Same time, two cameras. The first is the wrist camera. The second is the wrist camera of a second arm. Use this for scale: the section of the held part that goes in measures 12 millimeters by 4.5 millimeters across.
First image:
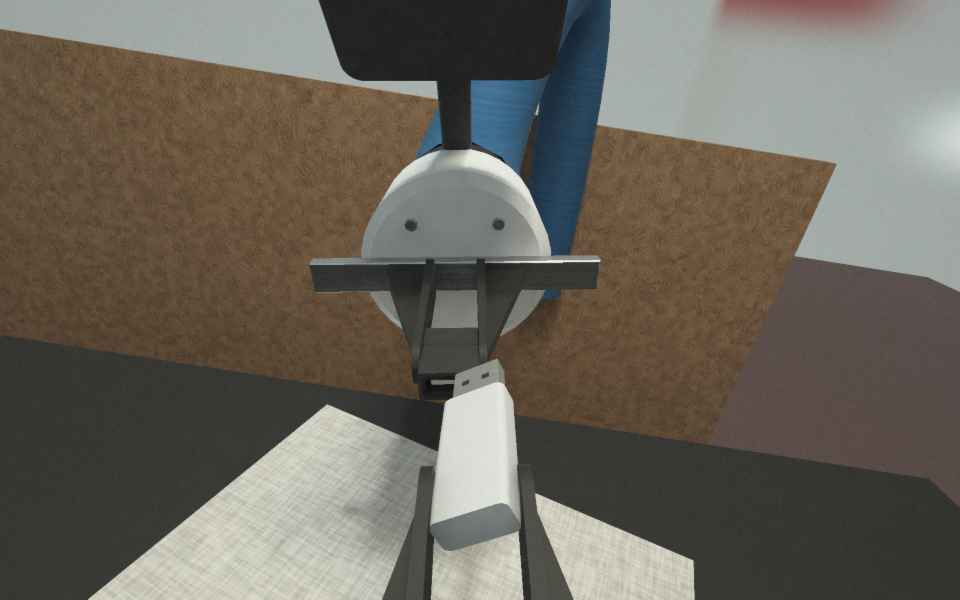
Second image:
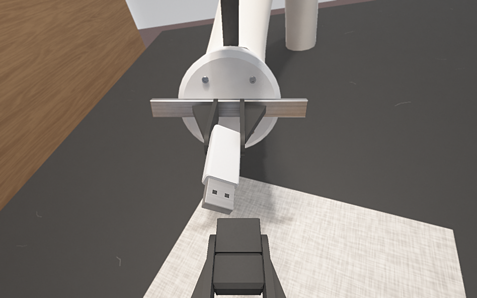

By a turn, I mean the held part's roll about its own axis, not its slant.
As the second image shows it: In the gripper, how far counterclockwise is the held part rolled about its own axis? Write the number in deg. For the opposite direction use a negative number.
-25
